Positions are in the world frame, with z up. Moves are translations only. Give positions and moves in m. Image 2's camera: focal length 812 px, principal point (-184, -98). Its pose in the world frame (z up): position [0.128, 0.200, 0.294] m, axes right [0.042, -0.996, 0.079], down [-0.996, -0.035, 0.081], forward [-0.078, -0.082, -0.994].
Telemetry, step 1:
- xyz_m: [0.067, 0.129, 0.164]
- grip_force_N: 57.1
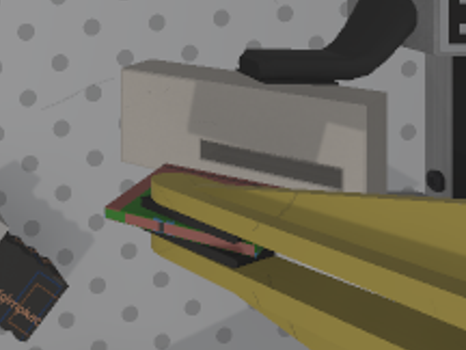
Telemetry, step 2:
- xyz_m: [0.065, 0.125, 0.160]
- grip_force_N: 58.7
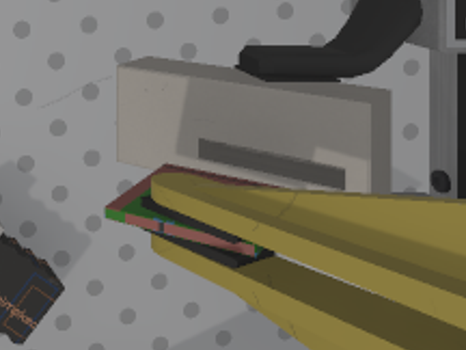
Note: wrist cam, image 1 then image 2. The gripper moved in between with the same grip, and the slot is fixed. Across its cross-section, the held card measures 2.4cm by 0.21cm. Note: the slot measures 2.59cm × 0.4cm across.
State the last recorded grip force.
58.7 N
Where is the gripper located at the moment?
[0.065, 0.125, 0.160]
